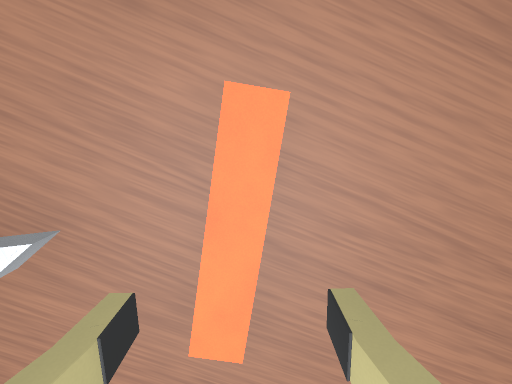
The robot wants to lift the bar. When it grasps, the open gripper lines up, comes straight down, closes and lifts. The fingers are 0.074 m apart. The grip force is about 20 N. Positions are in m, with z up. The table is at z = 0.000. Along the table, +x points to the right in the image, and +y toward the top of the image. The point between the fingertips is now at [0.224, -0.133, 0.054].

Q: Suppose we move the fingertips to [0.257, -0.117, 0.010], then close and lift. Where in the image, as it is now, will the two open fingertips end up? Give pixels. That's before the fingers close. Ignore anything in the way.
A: [231, 233] and [367, 230]

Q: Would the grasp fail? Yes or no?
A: Yes

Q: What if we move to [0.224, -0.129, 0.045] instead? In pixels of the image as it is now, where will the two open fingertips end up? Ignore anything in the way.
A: [146, 288] and [321, 284]

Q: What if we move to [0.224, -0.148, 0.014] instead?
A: [170, 289] and [306, 286]

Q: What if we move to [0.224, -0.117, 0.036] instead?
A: [152, 253] and [317, 250]
